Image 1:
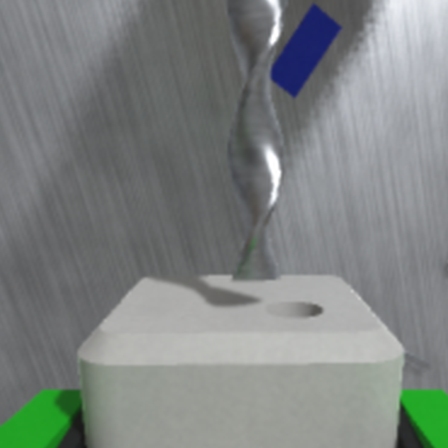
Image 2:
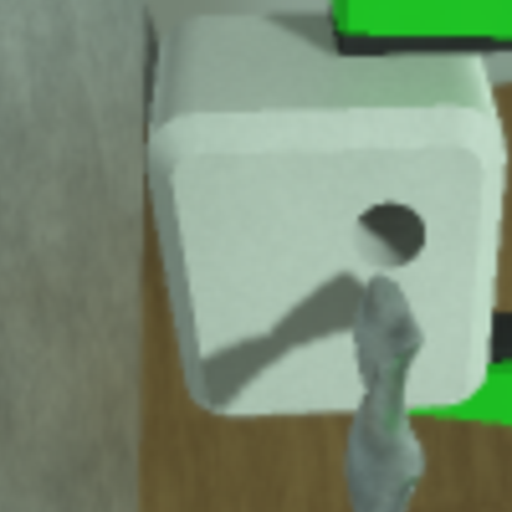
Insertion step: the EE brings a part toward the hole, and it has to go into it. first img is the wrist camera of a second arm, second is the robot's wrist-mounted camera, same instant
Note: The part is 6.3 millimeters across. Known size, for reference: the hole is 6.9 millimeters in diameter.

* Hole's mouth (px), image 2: (388, 236)
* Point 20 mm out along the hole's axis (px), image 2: (408, 379)
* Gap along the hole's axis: 4 mm
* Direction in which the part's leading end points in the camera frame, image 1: [0.00, 0.98, 0.18]
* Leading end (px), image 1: (256, 279)
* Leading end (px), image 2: (390, 299)
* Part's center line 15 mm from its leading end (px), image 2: (387, 408)
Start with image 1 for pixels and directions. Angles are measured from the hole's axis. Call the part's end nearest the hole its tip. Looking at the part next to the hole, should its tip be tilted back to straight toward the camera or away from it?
Its tip should be tilted back away from the camera.
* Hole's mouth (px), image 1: (293, 309)
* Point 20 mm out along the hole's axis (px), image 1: (297, 125)
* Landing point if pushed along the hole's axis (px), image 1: (256, 309)
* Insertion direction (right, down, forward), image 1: [0.00, 0.96, 0.27]
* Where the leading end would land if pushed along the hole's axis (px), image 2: (387, 276)
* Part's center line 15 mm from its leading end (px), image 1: (256, 141)
